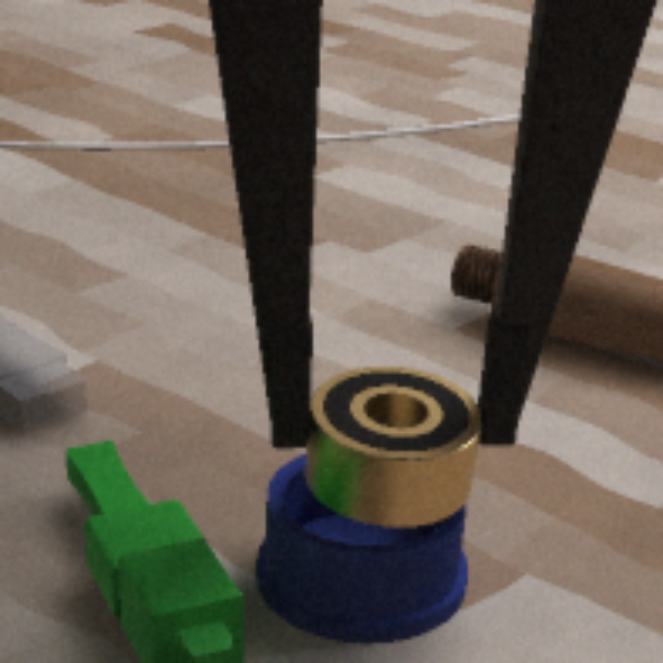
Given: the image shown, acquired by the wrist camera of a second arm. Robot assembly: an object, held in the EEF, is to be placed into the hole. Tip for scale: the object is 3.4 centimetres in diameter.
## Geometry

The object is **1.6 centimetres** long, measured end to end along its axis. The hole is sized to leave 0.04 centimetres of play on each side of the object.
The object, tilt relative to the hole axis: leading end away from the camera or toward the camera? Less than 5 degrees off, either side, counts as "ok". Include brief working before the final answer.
If it were straight, the object would be seen about 58° from end-on
It's seen about 55° from end-on
Its upper end leans 58 - 55 = 3° toward the camera, so its leading end points away from the camera
Final answer: ok
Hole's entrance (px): (366, 495)
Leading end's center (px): (388, 476)
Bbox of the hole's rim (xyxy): [283, 452, 450, 543]
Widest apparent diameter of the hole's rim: 167 px
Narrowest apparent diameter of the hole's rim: 90 px
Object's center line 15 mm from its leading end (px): (395, 413)
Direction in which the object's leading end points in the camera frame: [-0.05, 0.77, 0.63]
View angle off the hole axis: 58 degrees
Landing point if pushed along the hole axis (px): (385, 502)
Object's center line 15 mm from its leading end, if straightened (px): (393, 411)
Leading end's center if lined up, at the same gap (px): (368, 469)
